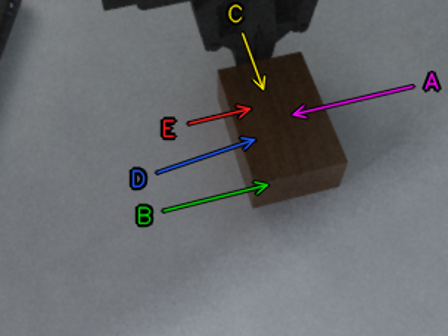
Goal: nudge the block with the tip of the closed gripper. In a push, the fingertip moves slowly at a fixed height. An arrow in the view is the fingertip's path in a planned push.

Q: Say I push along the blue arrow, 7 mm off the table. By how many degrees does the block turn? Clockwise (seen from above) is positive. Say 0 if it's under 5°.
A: 0

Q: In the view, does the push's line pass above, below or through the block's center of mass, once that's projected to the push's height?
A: Through it

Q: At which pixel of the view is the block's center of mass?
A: (277, 127)

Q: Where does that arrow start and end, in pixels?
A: From (157, 172) to (253, 139)
